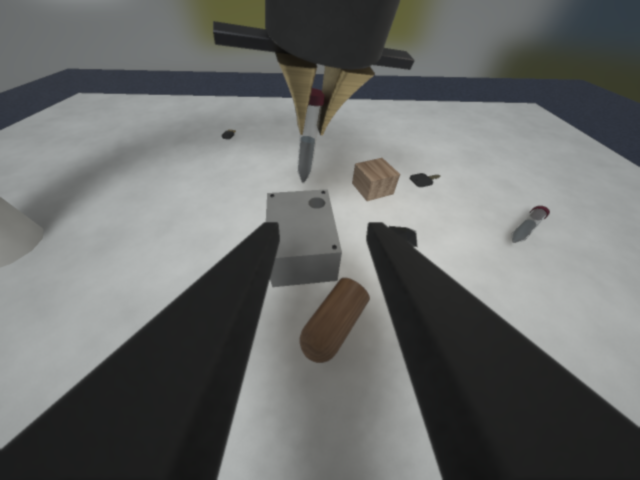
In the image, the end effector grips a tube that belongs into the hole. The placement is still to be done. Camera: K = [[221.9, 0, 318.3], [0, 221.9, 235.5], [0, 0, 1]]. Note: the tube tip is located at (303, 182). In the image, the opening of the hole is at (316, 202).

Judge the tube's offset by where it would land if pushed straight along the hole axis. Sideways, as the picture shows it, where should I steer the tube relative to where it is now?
Further right
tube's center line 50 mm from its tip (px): (308, 130)
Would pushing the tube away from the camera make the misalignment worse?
Yes
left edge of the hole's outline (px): (308, 202)
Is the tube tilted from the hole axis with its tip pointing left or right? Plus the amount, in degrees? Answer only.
left, 8 deg
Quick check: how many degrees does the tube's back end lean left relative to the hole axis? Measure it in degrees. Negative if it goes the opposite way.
-8
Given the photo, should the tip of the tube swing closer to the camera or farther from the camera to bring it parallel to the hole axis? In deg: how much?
farther, 1 deg
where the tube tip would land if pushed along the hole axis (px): (303, 195)
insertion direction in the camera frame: [-0.01, 0.65, 0.76]
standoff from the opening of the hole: 16.6 mm
